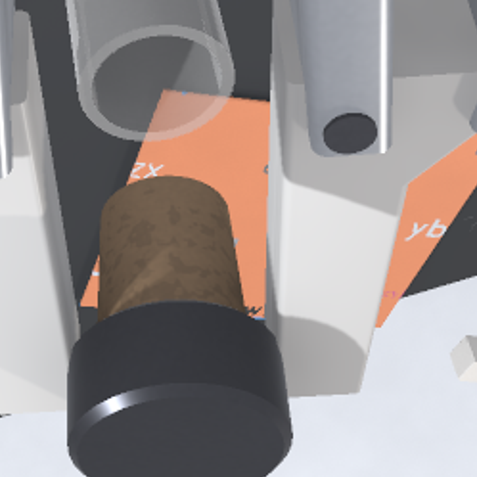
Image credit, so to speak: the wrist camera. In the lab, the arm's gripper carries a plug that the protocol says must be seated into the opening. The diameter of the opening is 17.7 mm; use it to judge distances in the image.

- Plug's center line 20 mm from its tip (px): [173, 355]

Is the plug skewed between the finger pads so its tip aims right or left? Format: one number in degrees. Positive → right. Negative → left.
0
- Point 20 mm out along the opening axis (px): [178, 196]
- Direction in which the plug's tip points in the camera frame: [-0.02, -0.75, 0.66]
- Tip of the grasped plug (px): [164, 218]
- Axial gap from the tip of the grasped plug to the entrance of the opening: 23.4 mm
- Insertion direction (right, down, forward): [-0.10, -0.74, 0.67]
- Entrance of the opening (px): [156, 85]

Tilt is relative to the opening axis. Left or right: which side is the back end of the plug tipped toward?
Left

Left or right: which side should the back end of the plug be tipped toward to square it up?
Right
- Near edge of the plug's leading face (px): [156, 176]
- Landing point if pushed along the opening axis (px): [140, 87]
